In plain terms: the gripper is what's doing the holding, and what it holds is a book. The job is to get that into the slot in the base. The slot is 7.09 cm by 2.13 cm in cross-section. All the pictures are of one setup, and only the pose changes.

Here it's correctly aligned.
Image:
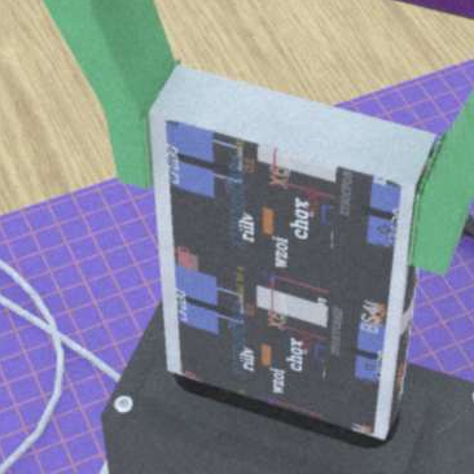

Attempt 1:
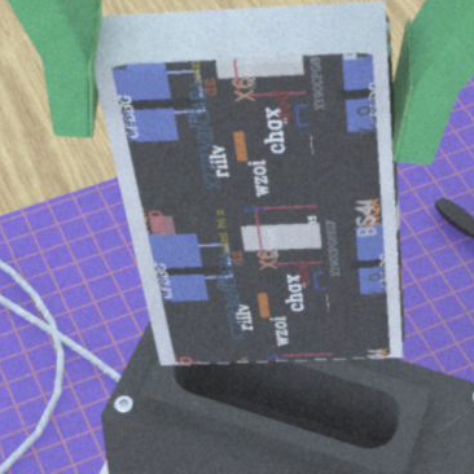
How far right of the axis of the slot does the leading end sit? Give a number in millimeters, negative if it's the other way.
-1.2
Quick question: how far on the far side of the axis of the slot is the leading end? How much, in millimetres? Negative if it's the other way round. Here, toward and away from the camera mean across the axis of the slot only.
-2.4
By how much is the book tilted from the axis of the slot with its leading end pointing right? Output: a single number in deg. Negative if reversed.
5.9
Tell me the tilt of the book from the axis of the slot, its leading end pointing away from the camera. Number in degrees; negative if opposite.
-3.7

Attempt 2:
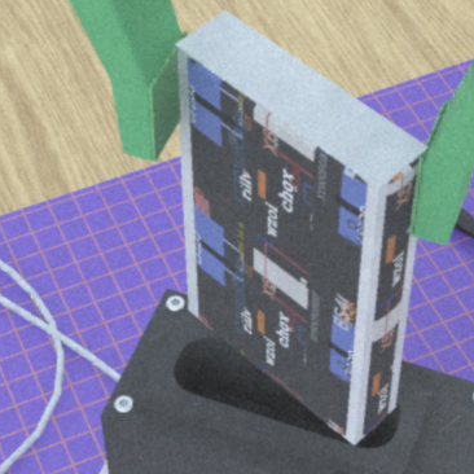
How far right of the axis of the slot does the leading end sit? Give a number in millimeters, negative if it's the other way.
1.1
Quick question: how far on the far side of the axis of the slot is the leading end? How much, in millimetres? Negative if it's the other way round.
4.7
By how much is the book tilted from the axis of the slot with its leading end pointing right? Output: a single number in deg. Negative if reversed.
0.0
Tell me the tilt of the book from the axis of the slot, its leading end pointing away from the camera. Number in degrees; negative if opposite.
0.0

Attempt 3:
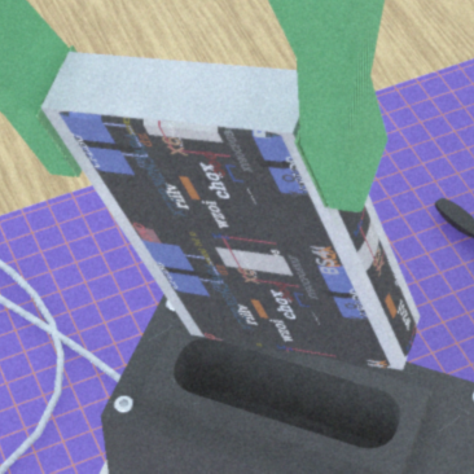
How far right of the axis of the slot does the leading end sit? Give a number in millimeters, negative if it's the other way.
4.9
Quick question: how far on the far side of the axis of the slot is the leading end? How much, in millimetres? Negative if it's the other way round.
9.3
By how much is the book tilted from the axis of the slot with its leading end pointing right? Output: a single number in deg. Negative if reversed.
17.2
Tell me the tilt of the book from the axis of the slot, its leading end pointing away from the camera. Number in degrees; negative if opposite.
5.1
